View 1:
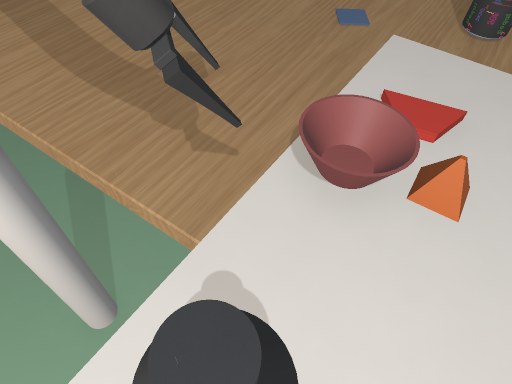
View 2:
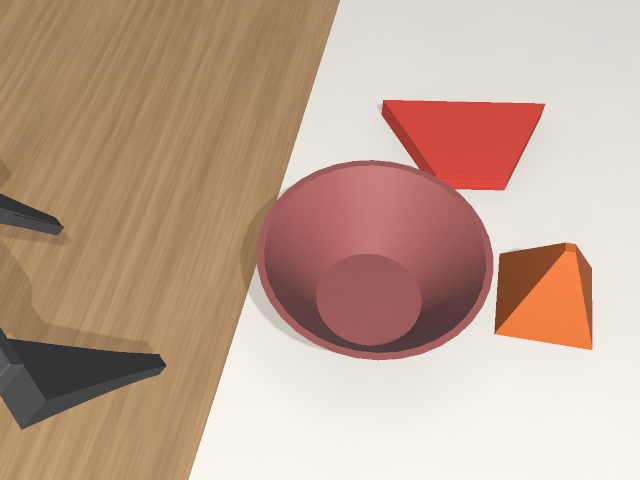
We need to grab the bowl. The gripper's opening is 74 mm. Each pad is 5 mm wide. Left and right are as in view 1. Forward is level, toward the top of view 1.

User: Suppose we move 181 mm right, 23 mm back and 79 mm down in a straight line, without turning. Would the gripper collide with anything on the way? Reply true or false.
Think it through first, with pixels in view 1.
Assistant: Path of the gripper's tip: [227, 93] to [412, 179]
Height above the table: 82 mm to 3 mm
After 87 mm, a finger hits the bowl at [329, 165].
Answer: true
